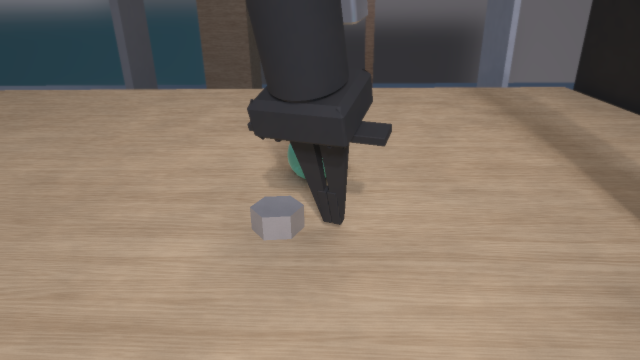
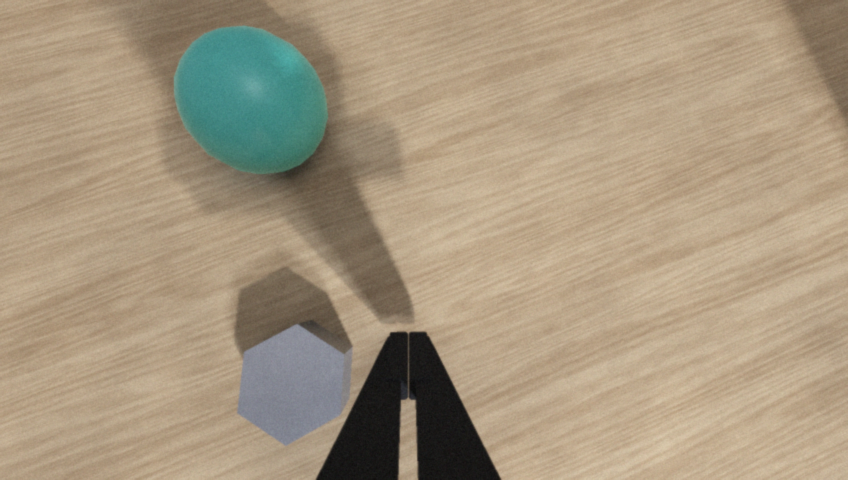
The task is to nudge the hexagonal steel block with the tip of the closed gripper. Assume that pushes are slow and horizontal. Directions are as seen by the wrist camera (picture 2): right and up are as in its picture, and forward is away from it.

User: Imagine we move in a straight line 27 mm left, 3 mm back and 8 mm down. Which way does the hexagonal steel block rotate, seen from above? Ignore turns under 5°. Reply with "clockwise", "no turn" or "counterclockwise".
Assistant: no turn

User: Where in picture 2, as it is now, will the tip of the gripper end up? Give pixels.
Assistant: [338, 362]

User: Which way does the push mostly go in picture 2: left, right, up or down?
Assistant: left
